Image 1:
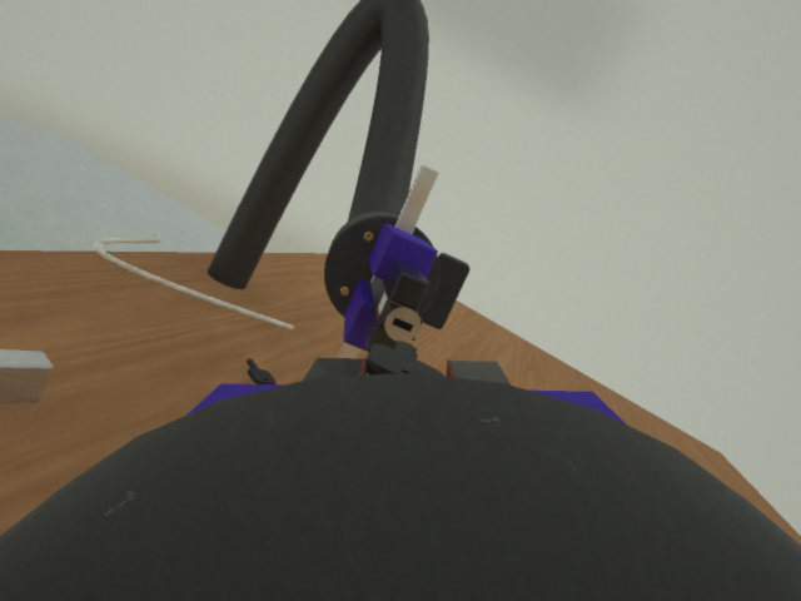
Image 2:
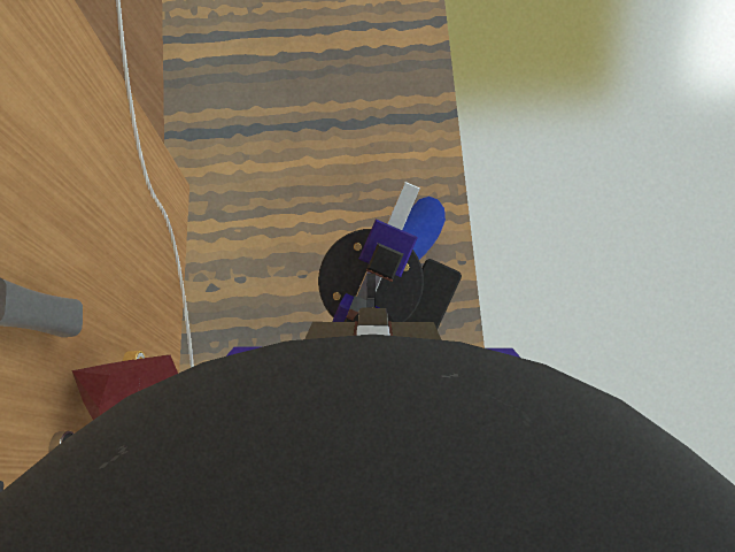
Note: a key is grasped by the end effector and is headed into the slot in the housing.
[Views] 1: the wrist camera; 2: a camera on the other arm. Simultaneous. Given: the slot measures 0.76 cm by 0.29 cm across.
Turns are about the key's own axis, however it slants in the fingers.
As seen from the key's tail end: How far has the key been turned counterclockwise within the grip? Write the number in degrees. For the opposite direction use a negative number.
-23

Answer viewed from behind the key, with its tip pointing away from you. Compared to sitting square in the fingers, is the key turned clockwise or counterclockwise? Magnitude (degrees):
23° clockwise

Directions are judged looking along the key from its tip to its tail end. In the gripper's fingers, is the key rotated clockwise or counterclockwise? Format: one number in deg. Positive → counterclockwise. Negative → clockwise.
+23

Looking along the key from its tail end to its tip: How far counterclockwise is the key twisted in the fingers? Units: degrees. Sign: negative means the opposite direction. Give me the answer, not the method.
-23
